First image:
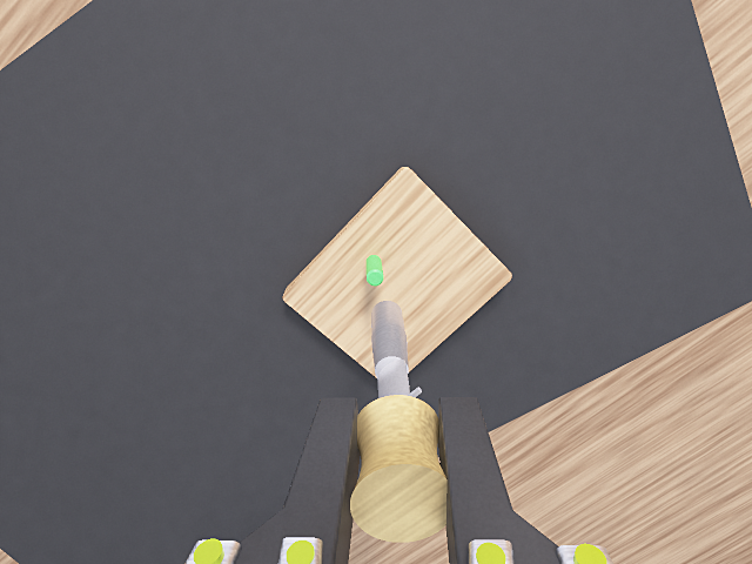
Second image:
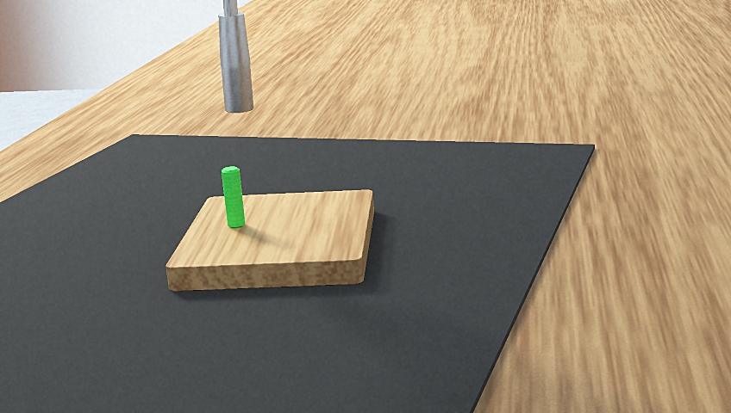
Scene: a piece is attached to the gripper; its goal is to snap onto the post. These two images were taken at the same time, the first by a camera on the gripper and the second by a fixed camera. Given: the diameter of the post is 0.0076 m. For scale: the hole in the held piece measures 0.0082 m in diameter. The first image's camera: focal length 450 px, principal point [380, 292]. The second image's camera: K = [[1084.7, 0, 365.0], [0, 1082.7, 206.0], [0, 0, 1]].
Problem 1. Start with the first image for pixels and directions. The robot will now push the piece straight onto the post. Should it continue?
Not yet. Swing the piece's rear end 3° closer to the camera, pivoting on its leading end. Shift the piece 3.0 mm left and 6.4 mm closer to the camera. Then push it straight on.

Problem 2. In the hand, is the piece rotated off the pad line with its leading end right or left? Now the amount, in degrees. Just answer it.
4° left
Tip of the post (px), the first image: [375, 278]
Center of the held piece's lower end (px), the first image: [386, 314]
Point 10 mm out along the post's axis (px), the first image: [375, 286]
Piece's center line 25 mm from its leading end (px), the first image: [389, 347]
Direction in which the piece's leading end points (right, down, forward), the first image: [-0.02, -0.39, 0.92]
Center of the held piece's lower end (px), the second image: [239, 109]
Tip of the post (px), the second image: [230, 168]
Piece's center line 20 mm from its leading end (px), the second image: [235, 61]
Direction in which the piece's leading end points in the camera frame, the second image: [0.04, 0.93, 0.37]
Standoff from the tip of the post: 25.6 mm
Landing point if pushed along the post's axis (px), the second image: [245, 169]
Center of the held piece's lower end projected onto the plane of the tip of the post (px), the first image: [383, 291]

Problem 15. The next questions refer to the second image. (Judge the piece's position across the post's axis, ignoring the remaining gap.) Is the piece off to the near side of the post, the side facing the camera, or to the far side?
near

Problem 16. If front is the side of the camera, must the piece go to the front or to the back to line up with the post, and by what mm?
To the back, 3.1 mm.
